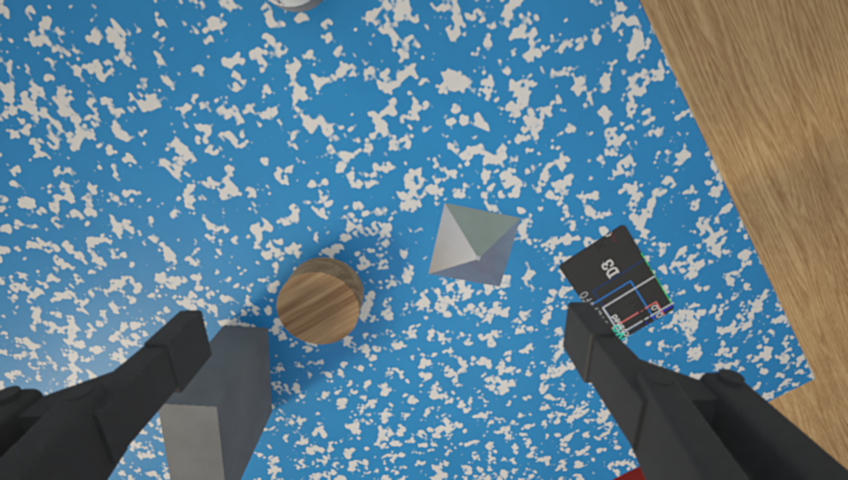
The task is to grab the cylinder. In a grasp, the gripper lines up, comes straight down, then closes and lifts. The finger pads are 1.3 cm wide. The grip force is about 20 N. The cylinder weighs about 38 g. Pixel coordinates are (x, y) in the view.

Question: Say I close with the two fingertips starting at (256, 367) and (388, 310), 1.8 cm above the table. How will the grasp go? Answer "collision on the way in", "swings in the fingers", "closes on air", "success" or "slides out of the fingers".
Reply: collision on the way in
